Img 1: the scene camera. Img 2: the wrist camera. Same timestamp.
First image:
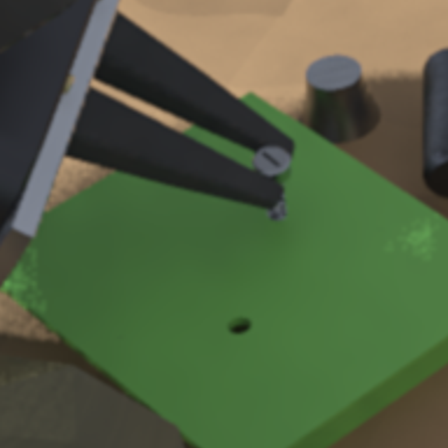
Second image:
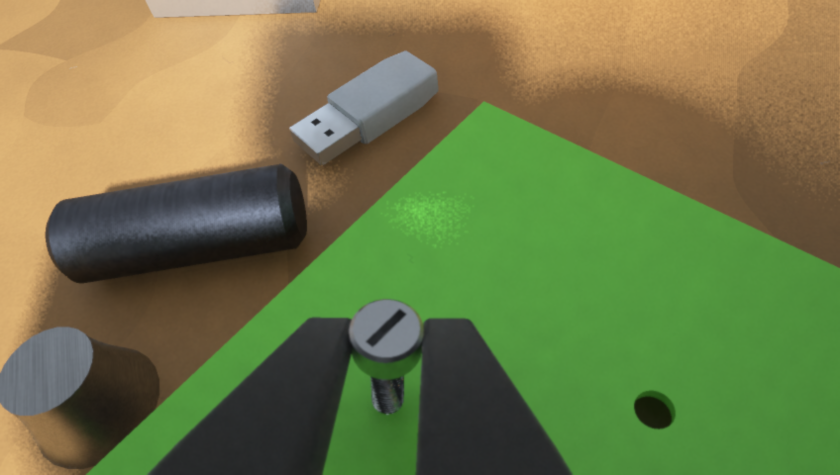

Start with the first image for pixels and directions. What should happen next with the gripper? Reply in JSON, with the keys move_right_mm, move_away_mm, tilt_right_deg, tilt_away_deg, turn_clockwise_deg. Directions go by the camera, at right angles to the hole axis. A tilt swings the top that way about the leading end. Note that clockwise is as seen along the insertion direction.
{"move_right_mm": -14.1, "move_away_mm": -37.3, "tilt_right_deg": -2, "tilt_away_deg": 8, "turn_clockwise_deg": 0}
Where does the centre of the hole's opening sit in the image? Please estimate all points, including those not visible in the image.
(239, 325)
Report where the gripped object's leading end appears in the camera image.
(277, 214)
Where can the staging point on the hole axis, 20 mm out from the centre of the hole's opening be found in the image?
(228, 265)
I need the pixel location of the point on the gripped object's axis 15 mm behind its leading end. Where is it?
(272, 175)
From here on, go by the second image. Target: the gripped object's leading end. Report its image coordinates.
(387, 399)
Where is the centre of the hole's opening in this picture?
(654, 409)
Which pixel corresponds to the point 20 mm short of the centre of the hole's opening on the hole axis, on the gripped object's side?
(690, 351)
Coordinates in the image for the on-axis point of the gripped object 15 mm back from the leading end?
(387, 351)
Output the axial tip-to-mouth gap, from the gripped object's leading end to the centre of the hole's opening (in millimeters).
1.5
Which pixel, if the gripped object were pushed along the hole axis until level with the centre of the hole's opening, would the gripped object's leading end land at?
(389, 403)
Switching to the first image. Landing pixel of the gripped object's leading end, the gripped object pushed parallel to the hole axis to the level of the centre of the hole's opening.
(278, 218)
